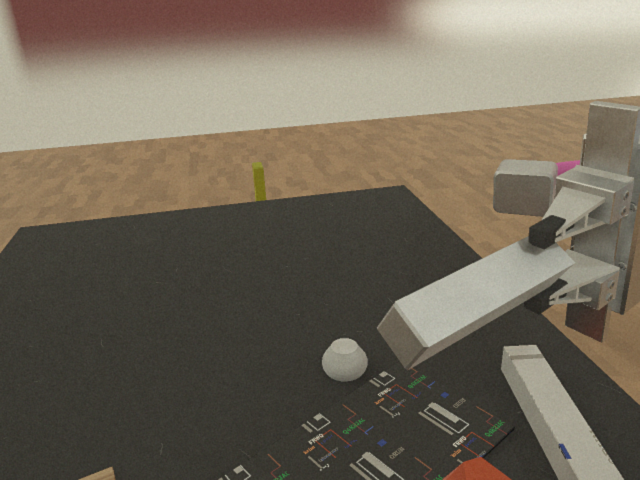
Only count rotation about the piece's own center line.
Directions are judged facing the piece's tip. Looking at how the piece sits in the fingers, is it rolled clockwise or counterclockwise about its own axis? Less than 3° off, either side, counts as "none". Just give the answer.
clockwise

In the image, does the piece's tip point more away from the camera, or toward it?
toward
